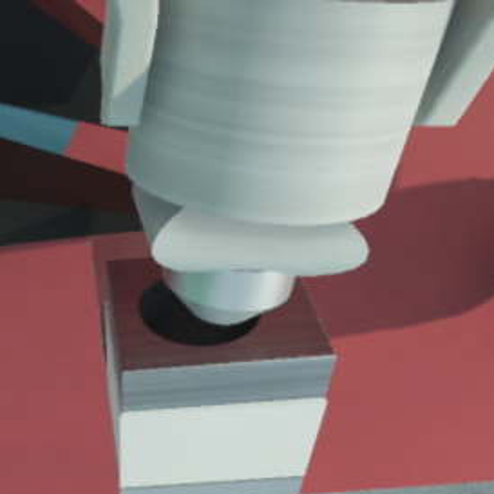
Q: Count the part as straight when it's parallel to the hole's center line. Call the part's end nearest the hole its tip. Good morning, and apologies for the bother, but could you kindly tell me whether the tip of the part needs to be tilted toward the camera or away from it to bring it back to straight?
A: Away

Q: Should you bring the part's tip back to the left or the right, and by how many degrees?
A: The right, 6°

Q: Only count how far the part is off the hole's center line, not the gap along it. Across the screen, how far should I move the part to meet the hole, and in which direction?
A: 3.8 mm to the left

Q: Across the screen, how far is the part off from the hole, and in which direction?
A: 3.8 mm to the right

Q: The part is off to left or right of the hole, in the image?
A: Right

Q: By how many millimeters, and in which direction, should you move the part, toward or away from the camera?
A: 14.7 mm away from the camera

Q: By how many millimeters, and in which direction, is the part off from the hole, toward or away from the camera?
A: 14.7 mm toward the camera
